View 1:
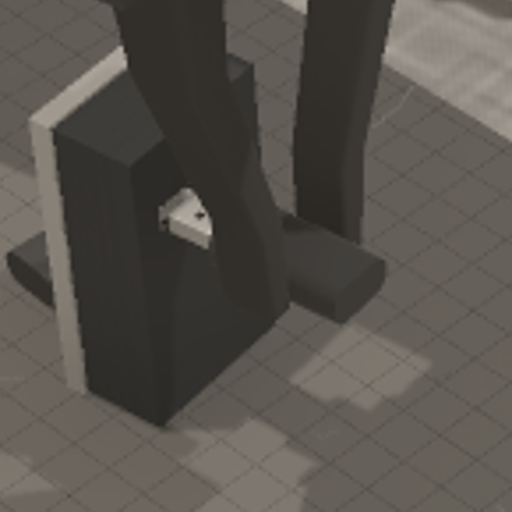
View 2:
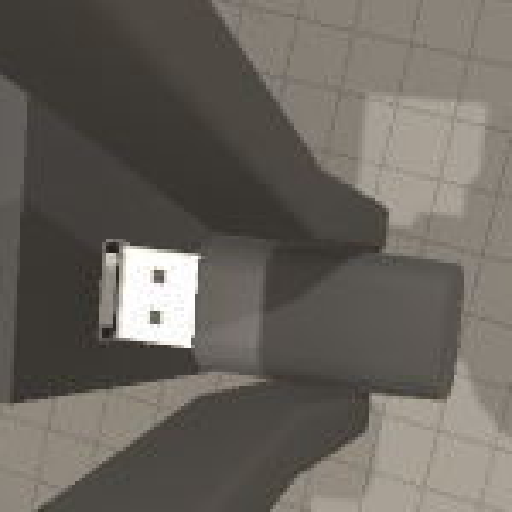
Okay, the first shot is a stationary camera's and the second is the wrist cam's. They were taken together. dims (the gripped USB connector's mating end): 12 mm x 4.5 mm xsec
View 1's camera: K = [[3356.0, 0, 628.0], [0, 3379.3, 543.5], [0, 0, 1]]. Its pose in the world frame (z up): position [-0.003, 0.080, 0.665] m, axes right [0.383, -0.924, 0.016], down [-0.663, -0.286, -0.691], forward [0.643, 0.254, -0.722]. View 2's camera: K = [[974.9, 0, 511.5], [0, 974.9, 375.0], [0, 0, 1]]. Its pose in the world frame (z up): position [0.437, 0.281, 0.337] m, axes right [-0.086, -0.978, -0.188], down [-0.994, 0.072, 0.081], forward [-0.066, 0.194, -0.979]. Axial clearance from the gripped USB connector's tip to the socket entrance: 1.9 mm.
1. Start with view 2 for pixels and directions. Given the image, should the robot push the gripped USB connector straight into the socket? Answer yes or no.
Yes. It's lined up and straight, so slide it straight in.
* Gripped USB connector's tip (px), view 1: (187, 206)
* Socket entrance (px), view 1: (179, 203)
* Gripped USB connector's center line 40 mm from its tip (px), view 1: (344, 283)
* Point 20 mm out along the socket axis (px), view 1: (257, 240)
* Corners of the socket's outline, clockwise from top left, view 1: (159, 210), (198, 177), (199, 196), (161, 229)
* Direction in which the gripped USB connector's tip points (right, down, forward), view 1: [-0.83, -0.41, 0.38]
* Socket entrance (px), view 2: (113, 290)
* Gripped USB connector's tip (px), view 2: (126, 291)
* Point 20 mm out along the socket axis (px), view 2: (255, 307)
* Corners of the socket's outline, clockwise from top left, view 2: (105, 242), (127, 244), (121, 336), (99, 337)
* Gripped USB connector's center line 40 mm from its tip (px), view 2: (419, 328)
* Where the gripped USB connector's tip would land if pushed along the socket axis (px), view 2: (113, 290)
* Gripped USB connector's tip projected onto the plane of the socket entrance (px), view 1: (179, 203)
